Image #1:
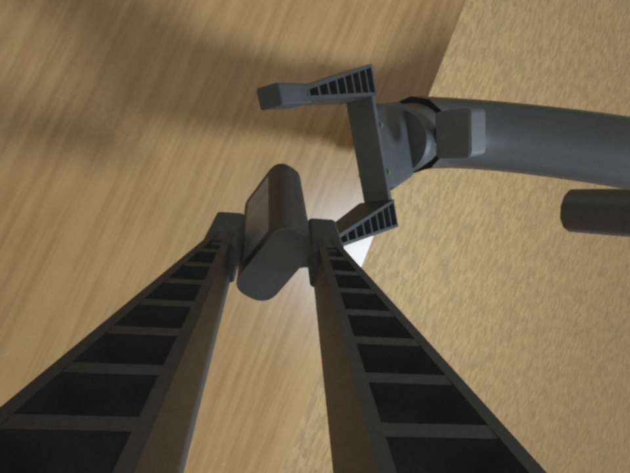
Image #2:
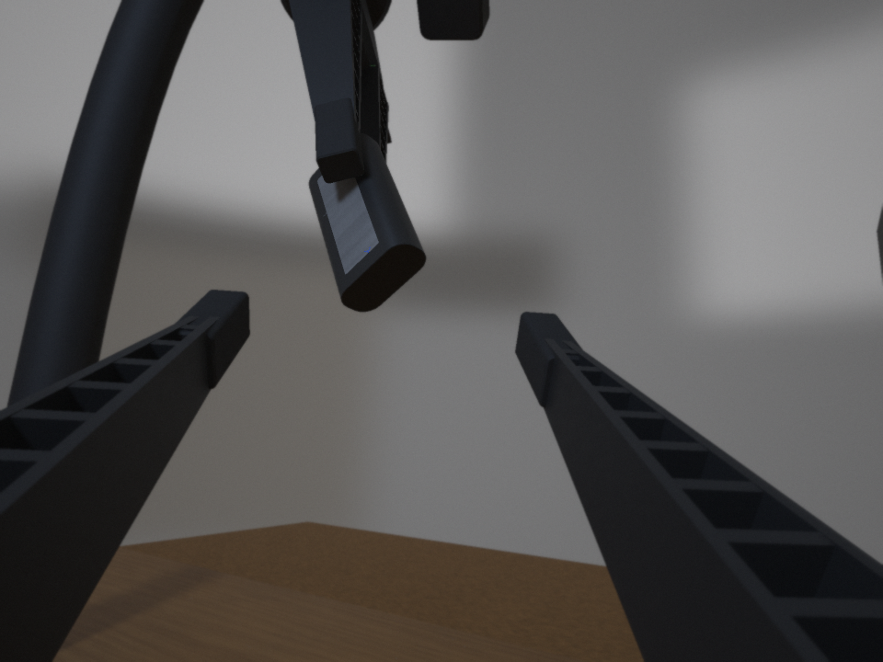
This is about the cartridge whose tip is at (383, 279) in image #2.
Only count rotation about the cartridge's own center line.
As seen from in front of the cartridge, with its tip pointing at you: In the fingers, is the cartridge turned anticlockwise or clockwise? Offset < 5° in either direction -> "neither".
Anticlockwise

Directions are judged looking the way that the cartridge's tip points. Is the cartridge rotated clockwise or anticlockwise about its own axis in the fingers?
Clockwise

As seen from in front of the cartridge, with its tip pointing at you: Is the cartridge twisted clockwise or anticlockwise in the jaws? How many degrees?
Anticlockwise, 32°

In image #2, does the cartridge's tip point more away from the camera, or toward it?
Toward

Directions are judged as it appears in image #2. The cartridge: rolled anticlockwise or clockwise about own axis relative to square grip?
Anticlockwise
